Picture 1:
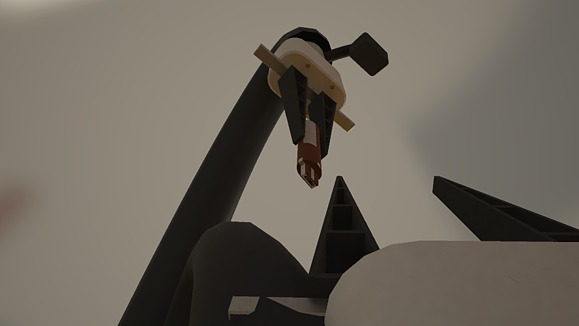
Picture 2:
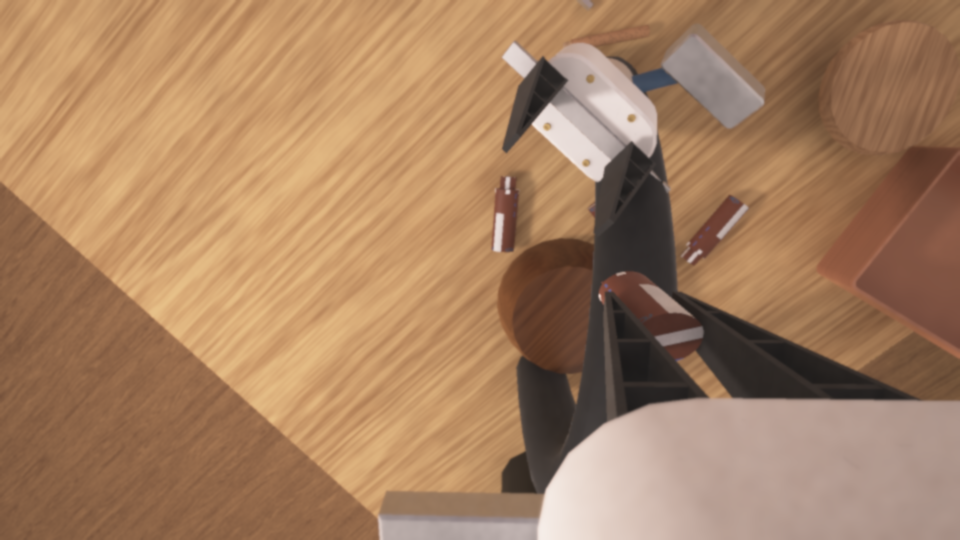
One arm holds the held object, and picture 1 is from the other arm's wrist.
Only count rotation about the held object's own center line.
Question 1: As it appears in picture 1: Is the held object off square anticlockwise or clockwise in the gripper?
clockwise
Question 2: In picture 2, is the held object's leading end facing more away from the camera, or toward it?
away
